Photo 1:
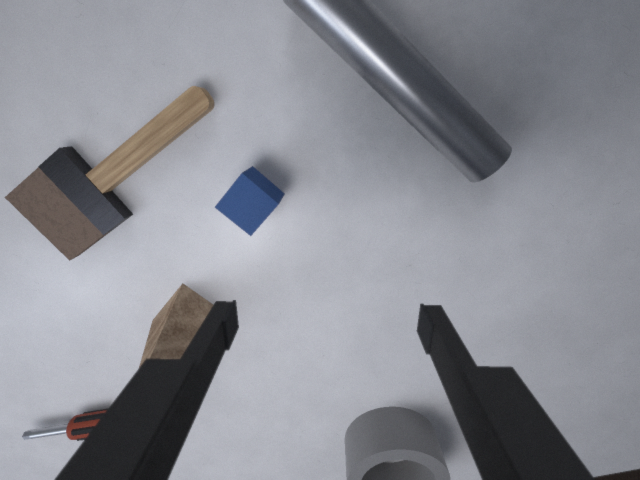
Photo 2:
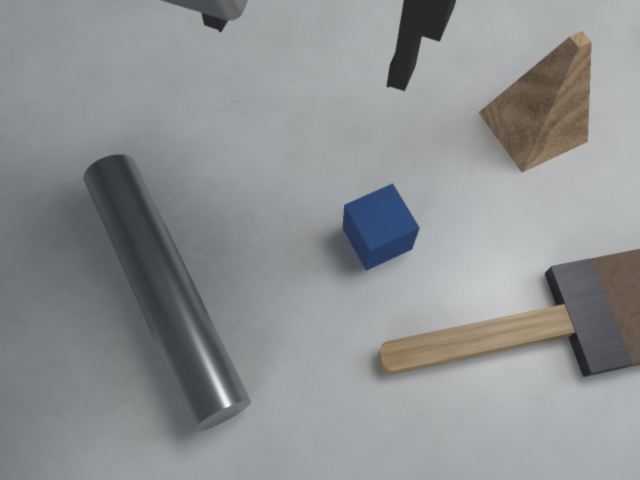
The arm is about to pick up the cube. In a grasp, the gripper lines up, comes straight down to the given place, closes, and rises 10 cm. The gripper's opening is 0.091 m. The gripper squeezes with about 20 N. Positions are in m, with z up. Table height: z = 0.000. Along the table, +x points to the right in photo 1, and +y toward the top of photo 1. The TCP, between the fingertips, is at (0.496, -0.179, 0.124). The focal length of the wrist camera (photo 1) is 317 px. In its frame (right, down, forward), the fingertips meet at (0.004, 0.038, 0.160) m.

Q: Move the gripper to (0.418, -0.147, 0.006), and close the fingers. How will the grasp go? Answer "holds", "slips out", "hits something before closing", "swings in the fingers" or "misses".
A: holds

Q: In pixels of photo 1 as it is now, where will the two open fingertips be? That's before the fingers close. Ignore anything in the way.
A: (178, 196) and (288, 197)

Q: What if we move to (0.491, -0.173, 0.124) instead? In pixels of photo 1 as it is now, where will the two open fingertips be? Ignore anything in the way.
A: (226, 303) and (408, 306)

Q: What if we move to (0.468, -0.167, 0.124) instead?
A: (180, 292) and (363, 296)

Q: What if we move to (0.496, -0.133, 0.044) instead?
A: (262, 190) and (395, 191)

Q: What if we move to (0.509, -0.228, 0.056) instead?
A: (285, 317) and (404, 319)
